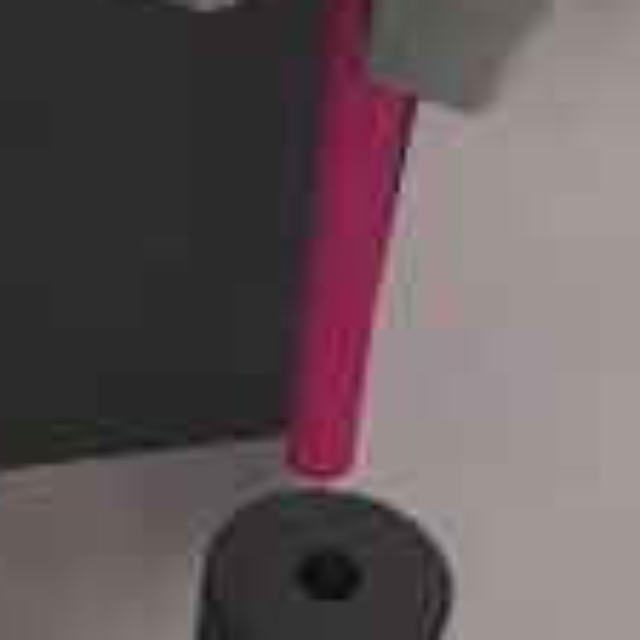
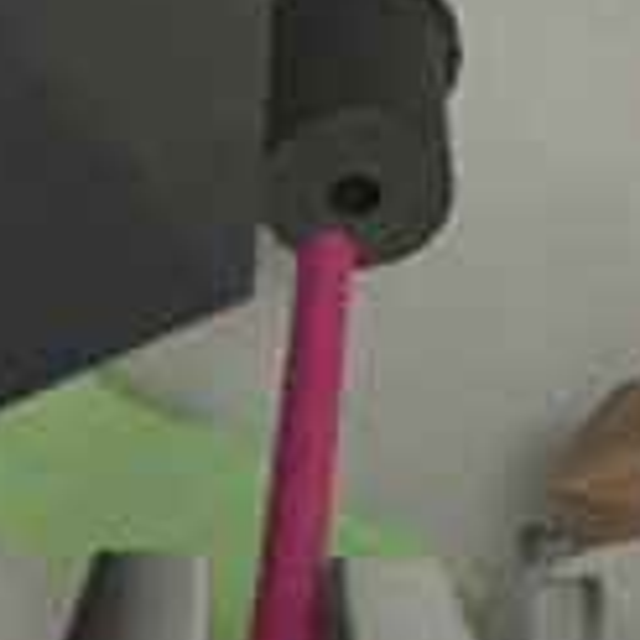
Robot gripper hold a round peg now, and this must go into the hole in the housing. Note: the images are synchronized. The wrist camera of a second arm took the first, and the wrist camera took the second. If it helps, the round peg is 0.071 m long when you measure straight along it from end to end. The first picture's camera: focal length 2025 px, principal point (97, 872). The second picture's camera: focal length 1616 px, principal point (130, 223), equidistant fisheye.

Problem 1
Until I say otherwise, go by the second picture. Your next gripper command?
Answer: Tilt the round peg's tail end 3° to the right, pivoting on its tip. Move the round peg 2 mm to the right and 1 mm further from the camera. Then push it straight in.
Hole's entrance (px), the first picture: (329, 575)
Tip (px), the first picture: (320, 458)
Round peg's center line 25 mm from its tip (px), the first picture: (359, 136)
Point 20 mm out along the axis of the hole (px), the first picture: (376, 361)
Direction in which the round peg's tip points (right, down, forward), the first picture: [0.00, 0.57, 0.82]
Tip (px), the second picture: (325, 253)
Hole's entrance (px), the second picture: (354, 196)
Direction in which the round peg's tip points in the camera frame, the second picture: [0.16, -0.62, 0.77]
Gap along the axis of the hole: 9 mm
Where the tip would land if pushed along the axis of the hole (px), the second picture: (326, 184)
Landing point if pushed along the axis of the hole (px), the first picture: (301, 552)
